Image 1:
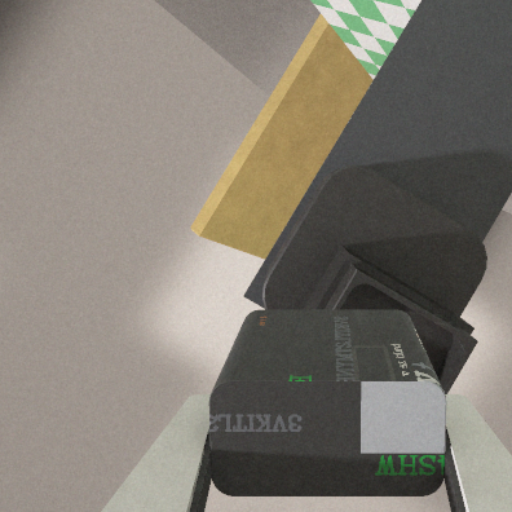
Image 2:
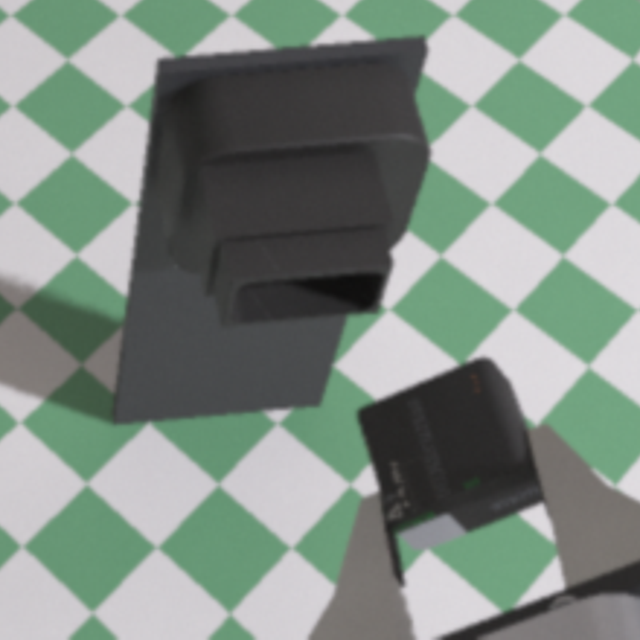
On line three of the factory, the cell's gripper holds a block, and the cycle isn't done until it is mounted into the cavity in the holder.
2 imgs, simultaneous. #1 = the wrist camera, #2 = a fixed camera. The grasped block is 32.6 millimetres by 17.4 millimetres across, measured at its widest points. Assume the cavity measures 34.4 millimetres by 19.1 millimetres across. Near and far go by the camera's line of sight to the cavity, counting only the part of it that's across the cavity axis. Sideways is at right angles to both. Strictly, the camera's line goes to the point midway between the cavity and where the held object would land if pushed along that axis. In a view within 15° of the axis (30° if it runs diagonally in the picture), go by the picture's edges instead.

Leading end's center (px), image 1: [327, 352]
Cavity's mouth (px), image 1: [396, 343]
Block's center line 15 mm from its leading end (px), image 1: [327, 392]
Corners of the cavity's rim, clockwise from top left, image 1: [358, 277], [470, 344], [433, 407], [320, 342]
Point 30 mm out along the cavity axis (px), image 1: [429, 391]
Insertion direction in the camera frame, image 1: [-0.08, -0.02, 1.00]
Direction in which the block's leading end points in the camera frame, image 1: [0.00, -0.12, 0.99]
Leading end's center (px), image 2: [433, 399]
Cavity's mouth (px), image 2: [306, 297]
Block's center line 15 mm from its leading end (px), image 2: [454, 458]
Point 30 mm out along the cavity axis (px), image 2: [336, 417]
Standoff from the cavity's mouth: 29.6 mm
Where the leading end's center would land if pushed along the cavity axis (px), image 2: [400, 281]
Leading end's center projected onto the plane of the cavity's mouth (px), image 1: [318, 313]
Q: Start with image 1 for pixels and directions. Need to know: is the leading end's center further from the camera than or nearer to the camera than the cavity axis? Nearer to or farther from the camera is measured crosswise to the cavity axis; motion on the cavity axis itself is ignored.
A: Nearer
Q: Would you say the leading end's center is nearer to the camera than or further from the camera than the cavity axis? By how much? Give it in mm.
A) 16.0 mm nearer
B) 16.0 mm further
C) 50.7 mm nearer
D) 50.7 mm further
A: A
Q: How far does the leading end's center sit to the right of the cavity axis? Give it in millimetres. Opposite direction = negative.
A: -14.5
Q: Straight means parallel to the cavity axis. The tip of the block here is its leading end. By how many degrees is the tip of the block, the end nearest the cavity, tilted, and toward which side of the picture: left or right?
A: 7° to the right
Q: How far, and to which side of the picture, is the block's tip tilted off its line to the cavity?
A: 7° to the right
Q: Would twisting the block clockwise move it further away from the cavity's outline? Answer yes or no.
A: No
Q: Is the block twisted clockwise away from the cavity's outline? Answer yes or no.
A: No
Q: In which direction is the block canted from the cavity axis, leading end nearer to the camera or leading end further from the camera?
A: Nearer
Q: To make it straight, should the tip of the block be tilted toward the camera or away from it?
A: The tip should be tilted 4° away from the camera.
